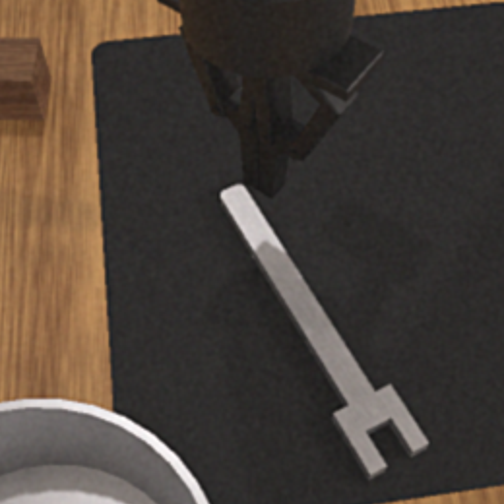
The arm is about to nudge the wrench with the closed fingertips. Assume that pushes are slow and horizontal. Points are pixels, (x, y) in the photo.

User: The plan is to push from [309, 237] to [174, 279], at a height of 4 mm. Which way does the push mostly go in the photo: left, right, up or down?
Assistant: left

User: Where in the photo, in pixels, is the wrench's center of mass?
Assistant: [314, 327]

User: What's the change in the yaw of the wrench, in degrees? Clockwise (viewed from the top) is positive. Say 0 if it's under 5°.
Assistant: -34
